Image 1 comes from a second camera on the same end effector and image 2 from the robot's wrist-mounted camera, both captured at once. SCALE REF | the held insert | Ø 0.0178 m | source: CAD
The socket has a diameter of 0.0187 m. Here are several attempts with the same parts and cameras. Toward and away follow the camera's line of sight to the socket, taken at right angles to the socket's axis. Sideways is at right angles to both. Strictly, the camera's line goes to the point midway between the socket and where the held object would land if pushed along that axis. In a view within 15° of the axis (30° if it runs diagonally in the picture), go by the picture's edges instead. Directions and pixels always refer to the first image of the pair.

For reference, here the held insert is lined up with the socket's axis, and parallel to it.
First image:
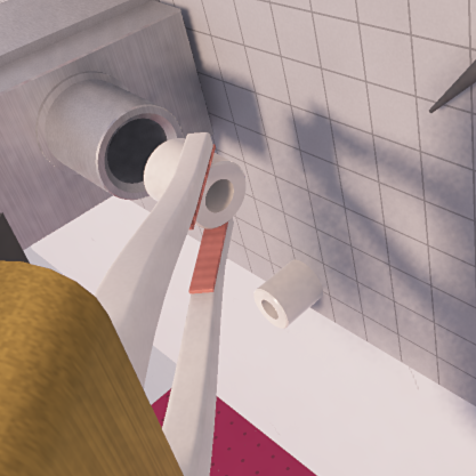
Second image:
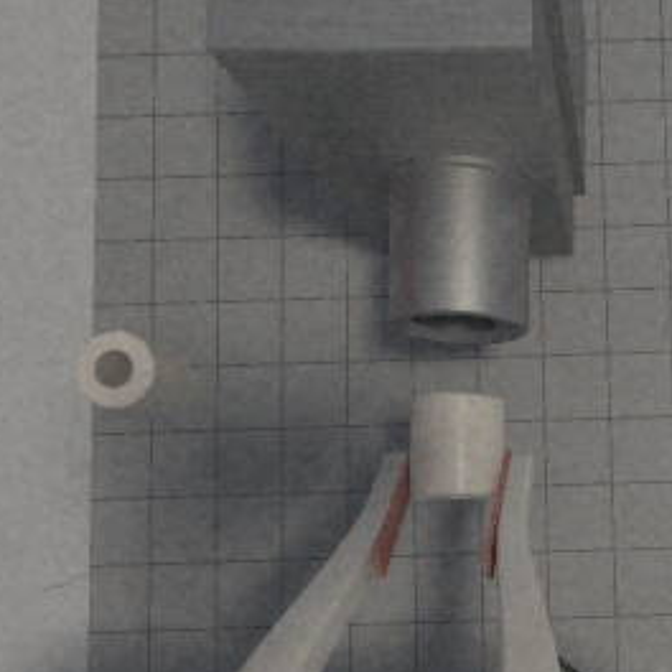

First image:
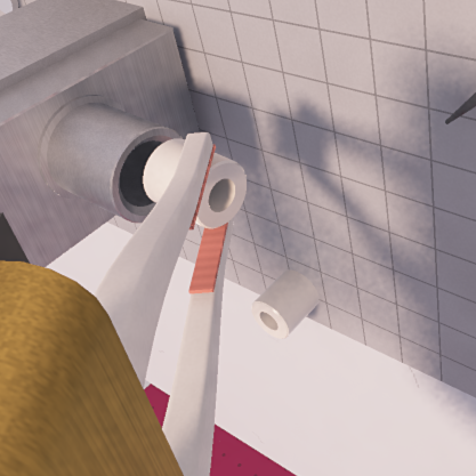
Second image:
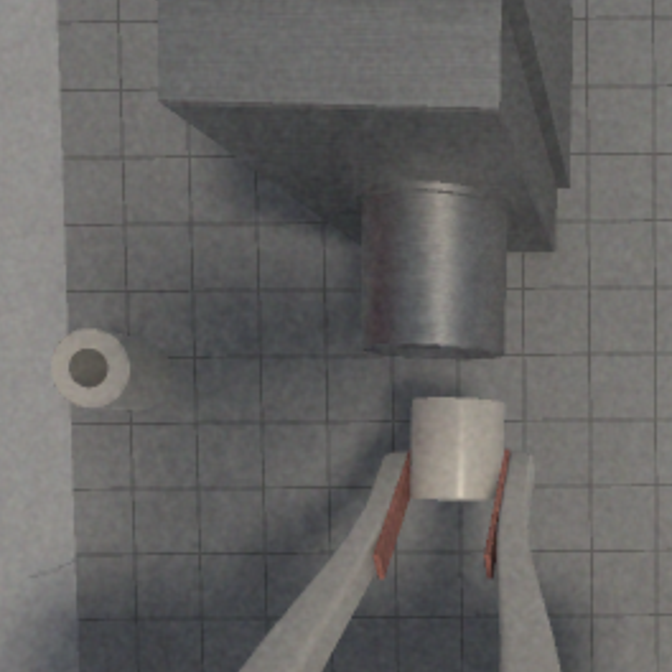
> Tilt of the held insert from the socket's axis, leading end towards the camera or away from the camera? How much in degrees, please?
2 degrees away

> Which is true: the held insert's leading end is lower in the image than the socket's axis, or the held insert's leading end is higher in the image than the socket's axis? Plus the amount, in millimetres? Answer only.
3.0 mm higher
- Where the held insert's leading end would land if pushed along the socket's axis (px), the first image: (147, 161)

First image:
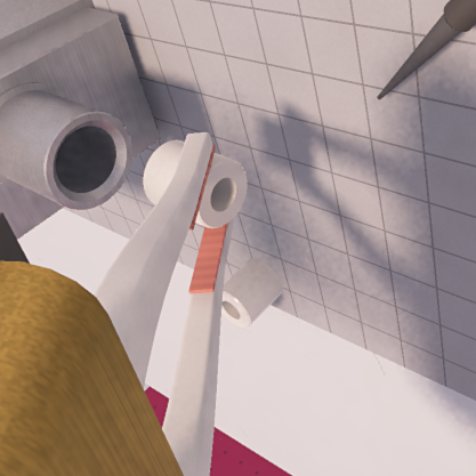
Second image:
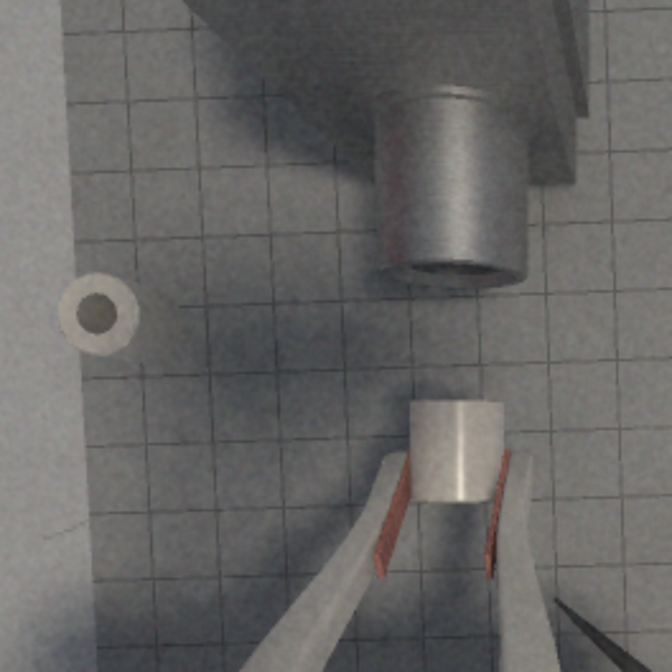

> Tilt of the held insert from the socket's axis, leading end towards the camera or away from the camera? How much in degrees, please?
0 degrees

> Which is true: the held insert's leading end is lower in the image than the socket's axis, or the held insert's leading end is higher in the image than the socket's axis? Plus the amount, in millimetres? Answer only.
5.1 mm higher
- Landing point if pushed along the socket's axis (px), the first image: (114, 150)

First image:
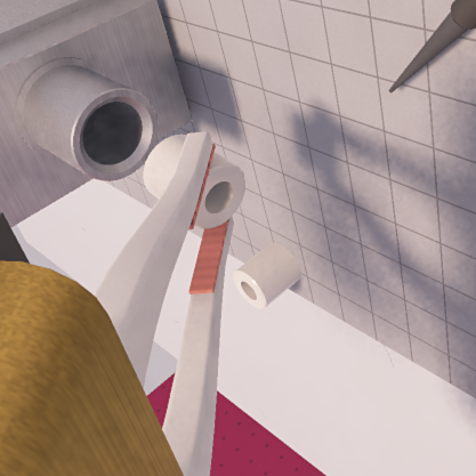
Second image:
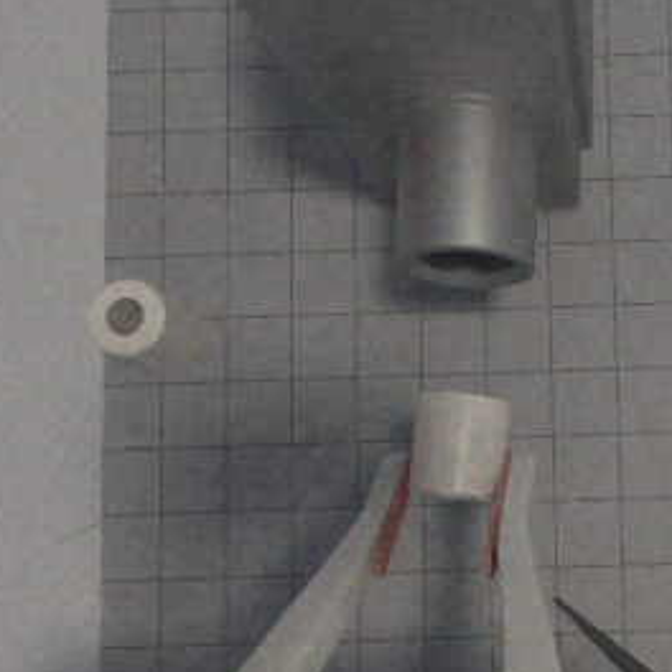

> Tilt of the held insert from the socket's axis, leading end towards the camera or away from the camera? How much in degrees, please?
3 degrees towards

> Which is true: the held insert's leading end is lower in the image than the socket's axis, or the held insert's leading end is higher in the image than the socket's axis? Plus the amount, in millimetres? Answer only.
0.1 mm lower
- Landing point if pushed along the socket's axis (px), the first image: (117, 136)
